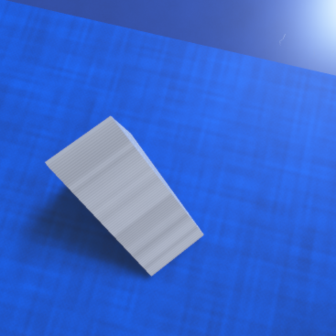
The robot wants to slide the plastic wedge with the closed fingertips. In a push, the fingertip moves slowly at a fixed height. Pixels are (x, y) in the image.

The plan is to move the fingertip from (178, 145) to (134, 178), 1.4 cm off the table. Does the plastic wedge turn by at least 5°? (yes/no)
no

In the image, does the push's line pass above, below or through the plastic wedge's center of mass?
Through it

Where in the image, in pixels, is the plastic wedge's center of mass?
(124, 185)
